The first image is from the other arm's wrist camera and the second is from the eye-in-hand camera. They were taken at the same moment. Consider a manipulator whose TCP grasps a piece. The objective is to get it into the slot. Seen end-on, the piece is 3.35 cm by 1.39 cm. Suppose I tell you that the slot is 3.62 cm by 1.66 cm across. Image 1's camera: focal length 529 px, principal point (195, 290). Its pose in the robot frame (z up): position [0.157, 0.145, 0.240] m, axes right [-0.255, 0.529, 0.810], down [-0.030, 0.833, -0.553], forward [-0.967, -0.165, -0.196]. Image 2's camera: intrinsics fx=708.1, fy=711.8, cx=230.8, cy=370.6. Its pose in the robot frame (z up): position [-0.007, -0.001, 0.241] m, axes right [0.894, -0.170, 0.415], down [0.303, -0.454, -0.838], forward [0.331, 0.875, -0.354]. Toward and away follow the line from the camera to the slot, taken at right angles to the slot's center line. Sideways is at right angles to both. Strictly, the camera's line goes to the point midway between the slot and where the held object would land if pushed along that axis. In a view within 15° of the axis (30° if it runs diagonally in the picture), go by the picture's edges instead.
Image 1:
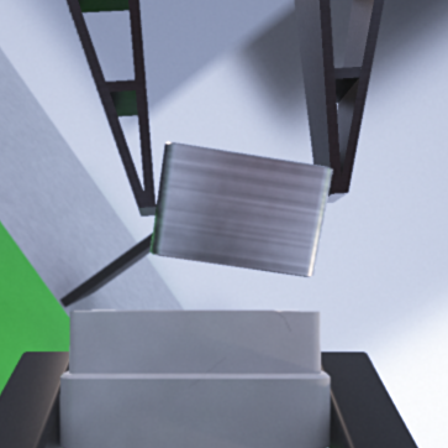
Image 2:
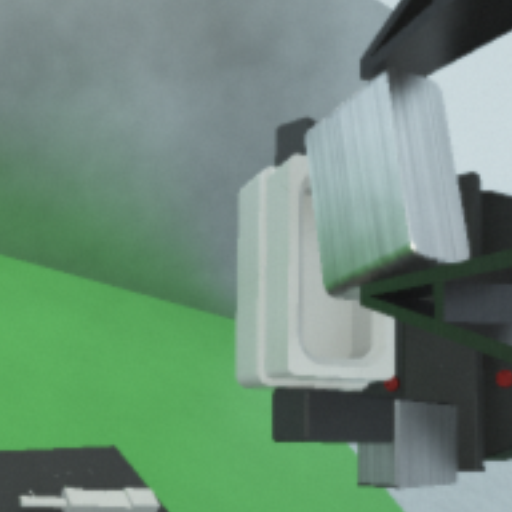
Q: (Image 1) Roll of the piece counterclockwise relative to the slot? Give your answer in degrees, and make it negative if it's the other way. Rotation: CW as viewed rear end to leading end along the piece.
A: +3
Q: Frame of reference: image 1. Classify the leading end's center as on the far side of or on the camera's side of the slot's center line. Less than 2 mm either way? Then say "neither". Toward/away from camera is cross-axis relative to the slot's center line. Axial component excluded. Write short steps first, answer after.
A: Image 1: leading end at (229, 263), slot at (195, 310)
Image 2: leading end at (341, 216), slot at (343, 268)
Let g be the gap along the axis, d the offset away from image 1's camera, and s the offset to the right in image 1
s ≈ 7.1 mm
In image 1 it looks 9.9 mm out along the axis: 1.0 g + 0.01 d = 9.9
In image 2 it looks 3.3 mm out along the axis: 0.55 g - 0.75 d + 0.38 s = 3.3
Solving: g = 9.8 mm, d = 6.4 mm
Final answer: Far side
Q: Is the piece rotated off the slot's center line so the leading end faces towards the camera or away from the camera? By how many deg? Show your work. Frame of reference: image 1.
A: If it were straight, the piece would be seen about 95° from end-on
It's seen about 85° from end-on
Its rear end leans 95 - 85 = 10° towards the camera, so its leading end points away from the camera
Final answer: Away, 10°
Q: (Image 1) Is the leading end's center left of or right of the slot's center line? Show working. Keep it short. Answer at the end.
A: Leading end at (229, 263), slot at (195, 310)
Gap along the axis ≈ 9.9 mm
Pushed straight in, it lands at (230, 310)
Its miss has a component of 34.9 px right
Scale that way ≈ 4.92 px/mm
Offset = 34.9 / 4.92 = 7.1 mm
Final answer: Right
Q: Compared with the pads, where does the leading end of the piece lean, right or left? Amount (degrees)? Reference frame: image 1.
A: Left, 12°
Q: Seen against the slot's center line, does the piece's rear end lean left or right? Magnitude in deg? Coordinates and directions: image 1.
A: Right, 9°
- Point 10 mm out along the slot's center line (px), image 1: (195, 260)
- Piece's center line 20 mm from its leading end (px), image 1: (245, 166)
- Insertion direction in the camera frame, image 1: [0.00, 1.00, -0.03]
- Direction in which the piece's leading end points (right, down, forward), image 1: [-0.15, 0.98, 0.15]
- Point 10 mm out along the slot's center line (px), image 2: (370, 257)
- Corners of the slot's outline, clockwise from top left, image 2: (308, 176), (377, 188), (377, 359), (306, 354)
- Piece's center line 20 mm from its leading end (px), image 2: (420, 168)
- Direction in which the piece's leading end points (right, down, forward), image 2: [-0.53, 0.21, 0.82]
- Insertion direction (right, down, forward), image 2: [-0.37, 0.08, 0.93]
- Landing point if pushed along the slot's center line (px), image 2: (316, 229)
